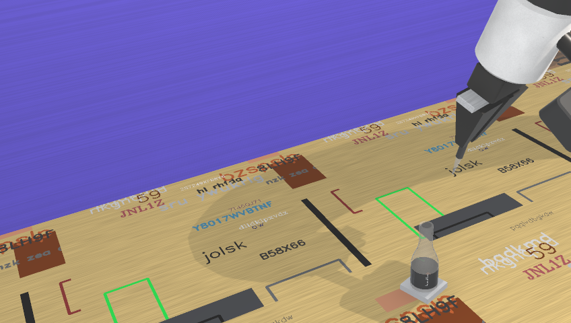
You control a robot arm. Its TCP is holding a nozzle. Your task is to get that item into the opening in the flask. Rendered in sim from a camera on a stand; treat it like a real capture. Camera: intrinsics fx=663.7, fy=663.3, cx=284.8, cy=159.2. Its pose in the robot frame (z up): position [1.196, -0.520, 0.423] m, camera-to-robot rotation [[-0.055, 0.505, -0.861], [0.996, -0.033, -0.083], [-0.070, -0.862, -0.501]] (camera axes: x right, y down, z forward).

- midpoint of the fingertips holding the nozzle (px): [465, 141]
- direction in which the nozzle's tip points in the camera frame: [-0.16, 0.81, 0.57]

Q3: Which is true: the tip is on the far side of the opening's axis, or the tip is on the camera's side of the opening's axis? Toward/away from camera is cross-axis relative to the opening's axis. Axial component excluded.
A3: far side

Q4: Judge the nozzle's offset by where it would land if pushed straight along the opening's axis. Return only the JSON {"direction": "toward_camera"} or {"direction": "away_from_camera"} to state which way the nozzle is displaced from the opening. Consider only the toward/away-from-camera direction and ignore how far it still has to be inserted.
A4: {"direction": "away_from_camera"}
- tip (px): [452, 174]
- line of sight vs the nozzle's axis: 58°
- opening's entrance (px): [426, 225]
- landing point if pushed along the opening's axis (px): [450, 206]
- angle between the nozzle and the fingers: 11°
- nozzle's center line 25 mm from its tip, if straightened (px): [453, 151]

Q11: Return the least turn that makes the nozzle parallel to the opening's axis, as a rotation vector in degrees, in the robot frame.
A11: [14, -4, 0]

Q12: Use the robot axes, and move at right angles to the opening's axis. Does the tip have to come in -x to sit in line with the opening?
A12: no

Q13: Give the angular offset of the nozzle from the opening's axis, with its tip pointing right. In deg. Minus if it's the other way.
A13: -14

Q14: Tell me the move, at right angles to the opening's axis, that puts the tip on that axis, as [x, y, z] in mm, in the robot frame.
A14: [29.6, -26.9, 0.0]
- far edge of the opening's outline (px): [426, 222]
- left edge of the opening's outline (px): [421, 224]

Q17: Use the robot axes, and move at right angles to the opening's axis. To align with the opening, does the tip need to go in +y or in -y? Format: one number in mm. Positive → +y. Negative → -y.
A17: -27
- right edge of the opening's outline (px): [431, 225]

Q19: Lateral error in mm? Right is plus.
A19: 21 mm

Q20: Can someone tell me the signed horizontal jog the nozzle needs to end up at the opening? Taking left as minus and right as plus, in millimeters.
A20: -21 mm
